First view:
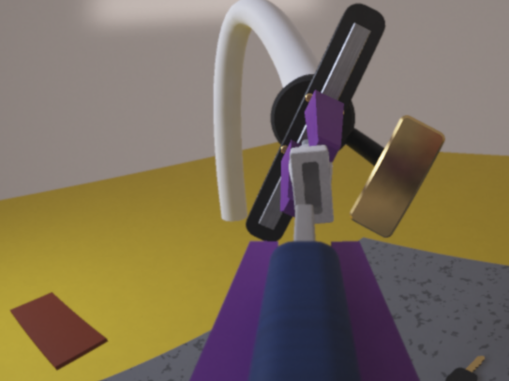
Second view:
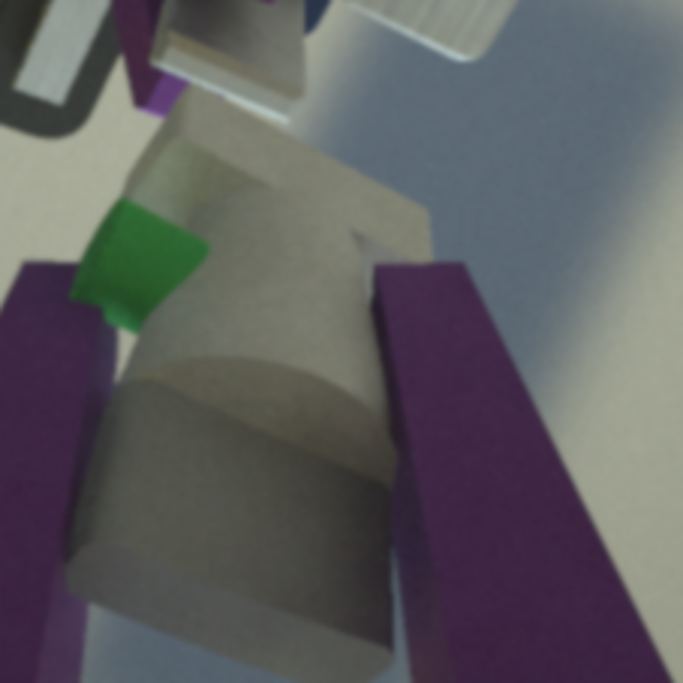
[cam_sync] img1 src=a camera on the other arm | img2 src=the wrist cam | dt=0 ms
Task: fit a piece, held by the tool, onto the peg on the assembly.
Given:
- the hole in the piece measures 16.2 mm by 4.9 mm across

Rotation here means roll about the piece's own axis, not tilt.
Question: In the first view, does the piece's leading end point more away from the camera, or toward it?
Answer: Toward
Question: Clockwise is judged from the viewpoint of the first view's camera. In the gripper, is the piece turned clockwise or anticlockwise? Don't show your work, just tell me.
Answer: Anticlockwise
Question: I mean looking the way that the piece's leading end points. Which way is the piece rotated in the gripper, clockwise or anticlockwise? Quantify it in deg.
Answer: 30° clockwise
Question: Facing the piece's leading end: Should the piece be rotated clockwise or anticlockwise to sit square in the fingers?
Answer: Clockwise
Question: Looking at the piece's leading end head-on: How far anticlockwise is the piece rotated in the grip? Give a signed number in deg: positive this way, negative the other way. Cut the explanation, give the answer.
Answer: 30
